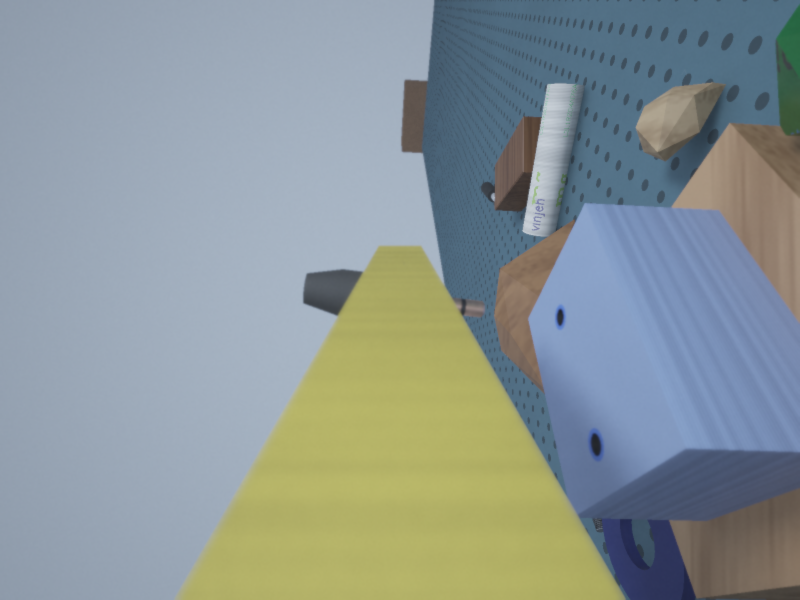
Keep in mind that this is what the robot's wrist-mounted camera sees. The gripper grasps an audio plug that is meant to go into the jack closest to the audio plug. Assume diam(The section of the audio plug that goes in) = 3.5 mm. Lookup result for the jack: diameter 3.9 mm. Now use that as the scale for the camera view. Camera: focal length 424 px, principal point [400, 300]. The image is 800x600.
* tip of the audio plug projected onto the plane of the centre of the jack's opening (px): [561, 312]
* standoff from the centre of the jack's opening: 16.8 mm
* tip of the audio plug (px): [483, 309]
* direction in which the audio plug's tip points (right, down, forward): [0.99, 0.12, 0.10]

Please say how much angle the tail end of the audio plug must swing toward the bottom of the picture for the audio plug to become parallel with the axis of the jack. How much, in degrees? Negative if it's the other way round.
4
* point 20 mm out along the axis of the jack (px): [467, 313]

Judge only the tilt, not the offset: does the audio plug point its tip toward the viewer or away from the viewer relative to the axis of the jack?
away

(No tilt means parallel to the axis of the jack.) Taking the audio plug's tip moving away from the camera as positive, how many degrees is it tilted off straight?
4°
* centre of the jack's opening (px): [560, 317]

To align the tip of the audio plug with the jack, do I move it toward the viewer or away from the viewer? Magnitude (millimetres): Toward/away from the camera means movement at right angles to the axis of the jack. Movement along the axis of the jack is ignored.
0.5 mm away

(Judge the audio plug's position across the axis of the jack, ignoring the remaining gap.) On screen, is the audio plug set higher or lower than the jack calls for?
higher
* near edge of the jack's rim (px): [564, 317]
